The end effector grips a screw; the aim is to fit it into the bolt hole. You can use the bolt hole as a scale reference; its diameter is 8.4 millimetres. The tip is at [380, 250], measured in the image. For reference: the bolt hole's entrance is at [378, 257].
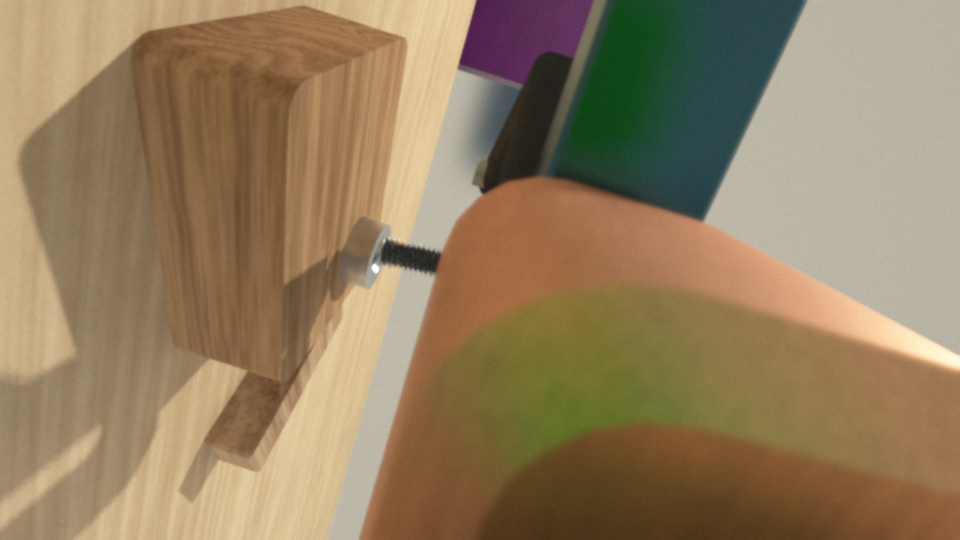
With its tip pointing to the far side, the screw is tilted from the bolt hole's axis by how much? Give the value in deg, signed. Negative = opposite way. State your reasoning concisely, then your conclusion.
If it were straight, the screw would be seen about 78° from end-on
It's seen about 86° from end-on
Its rear end leans 86 - 78 = 8° to the far side, so its tip points to the near side
Final answer: -8

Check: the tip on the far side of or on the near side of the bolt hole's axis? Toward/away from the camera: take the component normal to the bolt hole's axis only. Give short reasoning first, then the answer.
Tip at [380, 250], bolt hole at [378, 257]
Gap along the axis ≈ 2.0 mm
Pushed straight in, it lands at [373, 248]
Its miss has a component of 8.1 px to the near side
Scale that way ≈ 0.87 px/mm
Offset = 8.1 / 0.87 = 9.3 mm
Final answer: Near side
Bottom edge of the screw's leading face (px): [377, 265]
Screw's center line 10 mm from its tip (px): [420, 259]
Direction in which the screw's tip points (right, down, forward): [-0.97, -0.22, -0.13]
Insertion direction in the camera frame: [-0.95, -0.31, 0.01]
